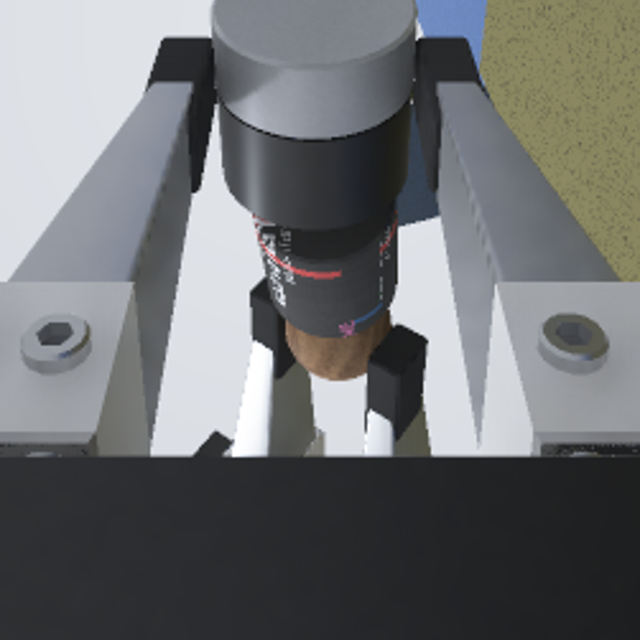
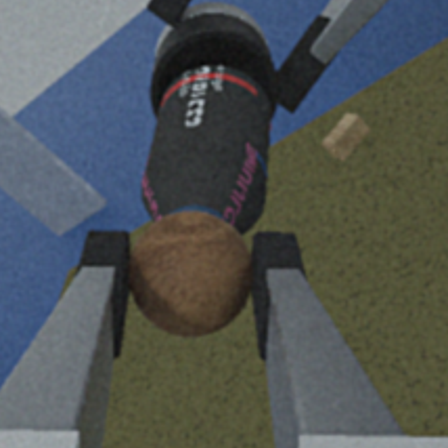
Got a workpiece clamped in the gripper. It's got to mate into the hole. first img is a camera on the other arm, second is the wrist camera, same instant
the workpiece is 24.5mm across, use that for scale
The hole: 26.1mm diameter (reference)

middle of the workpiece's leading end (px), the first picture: (323, 196)
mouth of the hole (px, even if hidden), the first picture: (315, 164)
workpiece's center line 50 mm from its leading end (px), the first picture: (338, 322)
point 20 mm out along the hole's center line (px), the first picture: (316, 250)
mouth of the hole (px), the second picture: (214, 94)
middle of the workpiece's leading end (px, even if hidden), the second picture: (215, 114)
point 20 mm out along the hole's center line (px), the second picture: (216, 123)
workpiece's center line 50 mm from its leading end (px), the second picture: (191, 269)
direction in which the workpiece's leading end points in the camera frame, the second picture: [0.13, -0.66, 0.74]
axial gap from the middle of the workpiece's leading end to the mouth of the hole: 8 mm
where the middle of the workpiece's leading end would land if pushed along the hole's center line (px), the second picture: (215, 102)
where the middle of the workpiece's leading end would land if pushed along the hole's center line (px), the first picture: (323, 158)
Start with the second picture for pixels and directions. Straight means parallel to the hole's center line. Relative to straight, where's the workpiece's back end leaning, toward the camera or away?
It's leaning away from the camera.
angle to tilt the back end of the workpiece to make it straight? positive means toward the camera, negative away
+14°
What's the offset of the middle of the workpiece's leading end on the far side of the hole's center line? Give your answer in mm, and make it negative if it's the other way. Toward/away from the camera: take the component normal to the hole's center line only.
2
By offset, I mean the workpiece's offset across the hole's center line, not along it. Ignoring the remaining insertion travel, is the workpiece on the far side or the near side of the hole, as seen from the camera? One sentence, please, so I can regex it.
It is on the far side.
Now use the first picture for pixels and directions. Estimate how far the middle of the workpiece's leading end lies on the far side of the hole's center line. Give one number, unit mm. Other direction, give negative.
1
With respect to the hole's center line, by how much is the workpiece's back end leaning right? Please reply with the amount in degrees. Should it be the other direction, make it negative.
3
